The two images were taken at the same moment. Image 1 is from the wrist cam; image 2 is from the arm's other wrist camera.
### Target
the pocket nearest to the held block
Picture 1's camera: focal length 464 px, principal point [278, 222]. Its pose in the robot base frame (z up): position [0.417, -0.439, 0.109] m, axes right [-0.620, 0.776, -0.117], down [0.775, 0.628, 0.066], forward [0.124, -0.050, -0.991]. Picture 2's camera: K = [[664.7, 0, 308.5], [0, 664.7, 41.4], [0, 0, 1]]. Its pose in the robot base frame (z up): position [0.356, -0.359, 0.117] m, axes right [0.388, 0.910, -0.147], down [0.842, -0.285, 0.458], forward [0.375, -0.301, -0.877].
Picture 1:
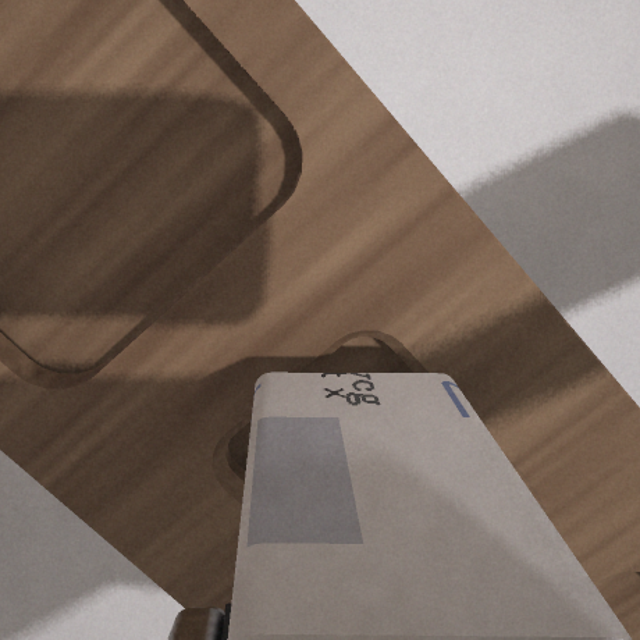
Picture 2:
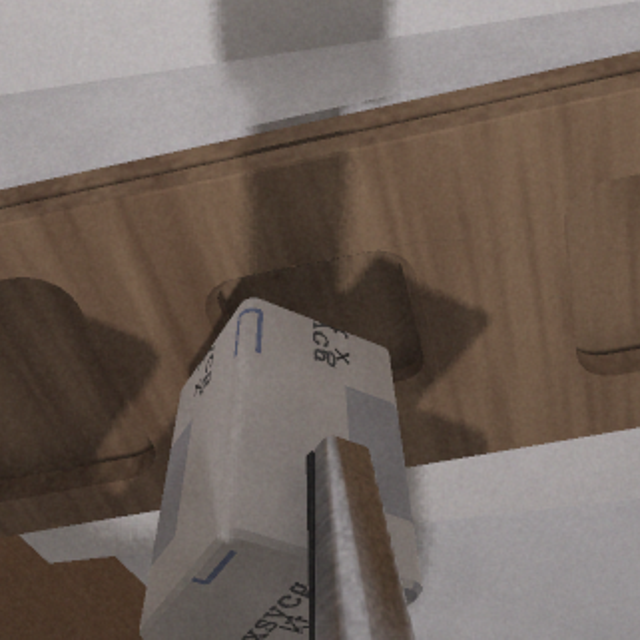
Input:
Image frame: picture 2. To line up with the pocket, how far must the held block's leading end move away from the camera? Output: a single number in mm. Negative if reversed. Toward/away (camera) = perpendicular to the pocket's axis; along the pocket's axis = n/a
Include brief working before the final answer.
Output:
Picture 2: leading end at [283, 370], pocket at [324, 340]
Picture 1: leading end at [351, 458], pocket at [358, 466]
Let g be the gap along the axis, d the offset away from picture 2's camera, and s the offset to the right in picture 2
s ≈ -7.4 mm
In picture 2 it looks 4.3 mm out along the axis: 0.76 g + 0.65 d + 0.02 s = 4.3
In picture 1 it looks -0.6 mm across the axis (right is positive): -0.96 d + 0.27 s = -0.6
Solving: g = 7.1 mm, d = -1.5 mm
Answer: 1.5
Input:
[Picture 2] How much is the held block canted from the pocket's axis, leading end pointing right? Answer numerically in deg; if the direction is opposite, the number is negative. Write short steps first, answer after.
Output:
Leading end at [283, 370]
30 mm back along its center line: [278, 573]
If it were straight, that would be at [280, 572]
The difference has a component of 1.6 px left
At about 7.7 px/mm, that's 1.6 / 7.7 = 0.2 mm
Its back end leans asin(0.2 / 30) = 0° that way
Answer: 0
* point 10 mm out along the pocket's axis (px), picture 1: [370, 517]
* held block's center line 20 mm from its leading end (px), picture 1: [381, 596]
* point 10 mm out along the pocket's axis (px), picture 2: [327, 390]
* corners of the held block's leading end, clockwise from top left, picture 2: [249, 295], [388, 348], [312, 437], [182, 392]
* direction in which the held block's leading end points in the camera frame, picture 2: [-0.01, -0.43, 0.90]
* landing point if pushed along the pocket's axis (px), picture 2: [283, 336]
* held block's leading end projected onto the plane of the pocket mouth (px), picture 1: [344, 427]
